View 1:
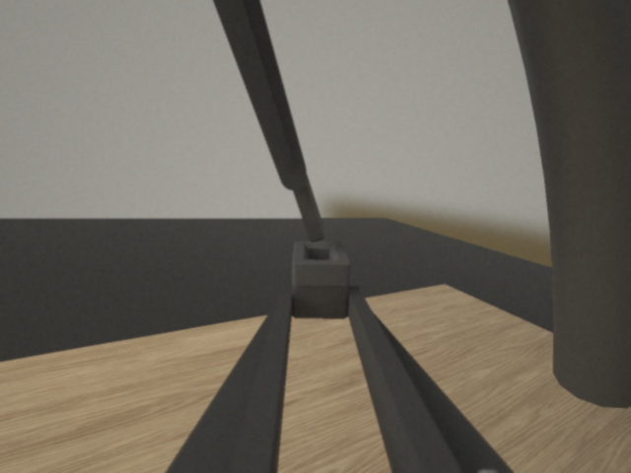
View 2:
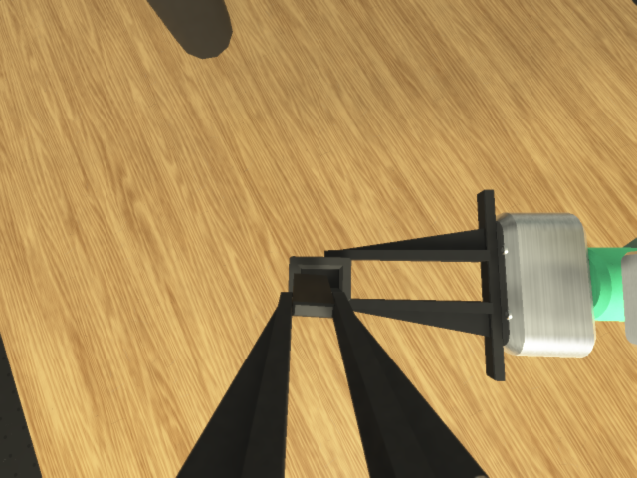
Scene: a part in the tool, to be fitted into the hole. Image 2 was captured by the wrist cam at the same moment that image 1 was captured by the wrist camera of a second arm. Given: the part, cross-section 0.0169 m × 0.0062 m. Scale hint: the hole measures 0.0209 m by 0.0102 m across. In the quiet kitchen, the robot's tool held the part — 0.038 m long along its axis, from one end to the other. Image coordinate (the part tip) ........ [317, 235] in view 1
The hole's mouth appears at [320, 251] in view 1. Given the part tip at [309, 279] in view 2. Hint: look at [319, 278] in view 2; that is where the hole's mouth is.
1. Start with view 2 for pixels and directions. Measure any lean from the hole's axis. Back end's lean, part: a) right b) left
a

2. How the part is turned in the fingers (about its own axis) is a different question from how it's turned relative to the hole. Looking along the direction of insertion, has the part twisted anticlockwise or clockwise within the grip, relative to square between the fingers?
clockwise

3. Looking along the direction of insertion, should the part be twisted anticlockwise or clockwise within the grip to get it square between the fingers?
anticlockwise

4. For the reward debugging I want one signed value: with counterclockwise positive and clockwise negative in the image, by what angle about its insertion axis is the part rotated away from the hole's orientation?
-4°

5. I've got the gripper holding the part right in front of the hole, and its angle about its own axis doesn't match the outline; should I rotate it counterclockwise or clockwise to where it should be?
Rotate it 4° counterclockwise.

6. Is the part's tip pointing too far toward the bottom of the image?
No

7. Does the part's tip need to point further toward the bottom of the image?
Yes
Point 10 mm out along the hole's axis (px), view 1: [320, 228]
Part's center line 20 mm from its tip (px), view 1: [303, 193]
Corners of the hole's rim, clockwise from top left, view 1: [308, 244], [329, 244], [333, 258], [308, 258]
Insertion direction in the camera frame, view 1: [-0.02, 0.97, 0.24]
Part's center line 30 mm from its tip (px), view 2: [312, 302]
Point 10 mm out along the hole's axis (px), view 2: [319, 277]
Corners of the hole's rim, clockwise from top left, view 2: [300, 268], [339, 268], [339, 288], [300, 287]
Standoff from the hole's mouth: 0.006 m
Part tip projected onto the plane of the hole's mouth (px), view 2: [310, 279]
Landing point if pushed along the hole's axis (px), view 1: [317, 247]

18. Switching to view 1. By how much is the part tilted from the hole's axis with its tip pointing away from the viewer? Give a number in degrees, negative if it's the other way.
+6

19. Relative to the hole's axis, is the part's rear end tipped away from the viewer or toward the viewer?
Toward
